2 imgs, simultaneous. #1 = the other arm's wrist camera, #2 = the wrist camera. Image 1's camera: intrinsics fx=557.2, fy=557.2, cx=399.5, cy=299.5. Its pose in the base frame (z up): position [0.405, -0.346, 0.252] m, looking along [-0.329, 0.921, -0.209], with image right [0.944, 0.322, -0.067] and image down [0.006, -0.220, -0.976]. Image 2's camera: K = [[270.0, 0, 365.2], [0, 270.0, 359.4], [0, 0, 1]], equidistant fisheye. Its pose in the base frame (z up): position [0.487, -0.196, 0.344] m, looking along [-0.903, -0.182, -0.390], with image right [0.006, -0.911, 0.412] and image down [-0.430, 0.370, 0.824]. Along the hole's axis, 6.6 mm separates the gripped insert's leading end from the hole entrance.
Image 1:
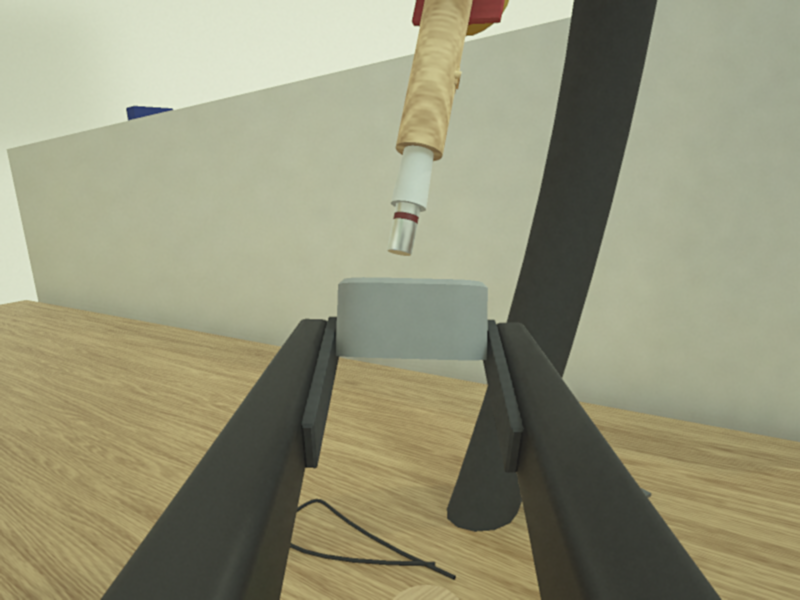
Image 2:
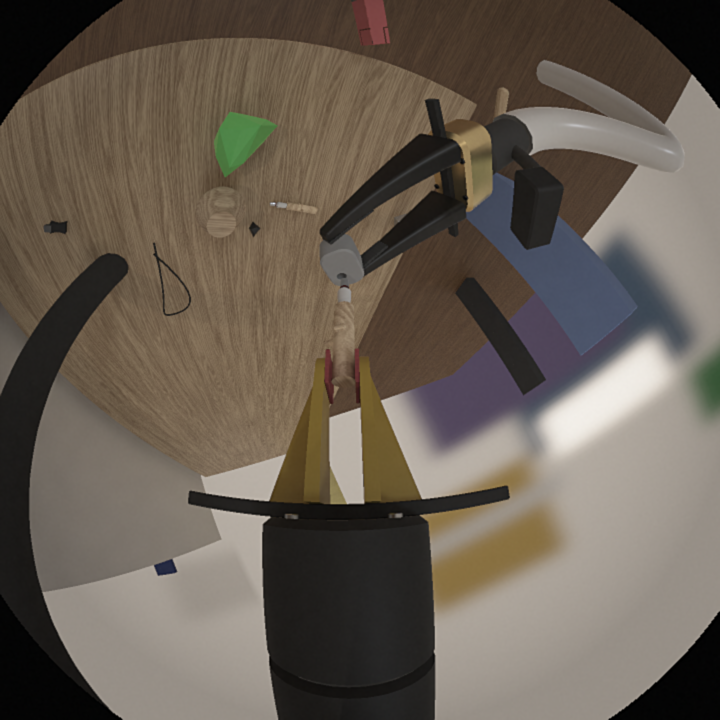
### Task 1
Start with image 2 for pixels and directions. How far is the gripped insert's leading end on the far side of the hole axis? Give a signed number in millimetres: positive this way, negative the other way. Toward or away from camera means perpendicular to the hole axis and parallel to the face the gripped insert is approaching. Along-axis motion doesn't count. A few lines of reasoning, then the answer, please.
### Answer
Image 2: tip at (344, 281), hole at (341, 276)
Image 1: tip at (399, 252), hole at (388, 283)
Let g be the gap along the axis, d the offset away from image 2's camera, and s the offset to the right in image 2
s ≈ 1.4 mm
In image 2 it looks 2.9 mm out along the axis: 0.73 g + 0.69 d = 2.9
In image 1 it looks 6.7 mm out along the axis: 1.0 g - 0.03 d + 0.08 s = 6.7
Solving: g = 6.5 mm, d = -2.7 mm
Answer: -2.7
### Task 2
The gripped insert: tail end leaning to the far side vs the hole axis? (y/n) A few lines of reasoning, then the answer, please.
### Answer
If it were straight, the gripped insert would be seen about 48° from end-on
It's seen about 40° from end-on
Its tail end leans 48 - 40 = 8° to the near side, so its tip points to the far side
Answer: no
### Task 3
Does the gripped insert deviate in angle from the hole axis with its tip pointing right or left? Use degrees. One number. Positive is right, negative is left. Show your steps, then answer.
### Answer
Tip at (344, 281)
50 mm back along its center line: (343, 347)
If it were straight, that would be at (354, 353)
The difference has a component of 9.5 px left
At about 2.0 px/mm, that's 9.5 / 2.0 = 4.8 mm
Its tail end leans asin(4.8 / 50) = 6° that way, so its tip points right
Answer: +6
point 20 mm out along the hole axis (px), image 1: (391, 194)
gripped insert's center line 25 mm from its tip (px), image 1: (420, 145)
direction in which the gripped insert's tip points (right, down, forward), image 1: [-0.19, 0.98, -0.10]
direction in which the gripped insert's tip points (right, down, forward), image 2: [-0.04, -0.83, 0.55]
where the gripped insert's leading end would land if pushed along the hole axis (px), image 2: (343, 273)
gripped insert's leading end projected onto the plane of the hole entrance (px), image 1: (398, 282)
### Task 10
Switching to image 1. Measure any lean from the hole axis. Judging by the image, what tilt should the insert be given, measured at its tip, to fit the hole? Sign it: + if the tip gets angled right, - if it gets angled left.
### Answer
9°
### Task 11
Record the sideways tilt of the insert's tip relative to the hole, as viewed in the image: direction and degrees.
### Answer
Left, 9°
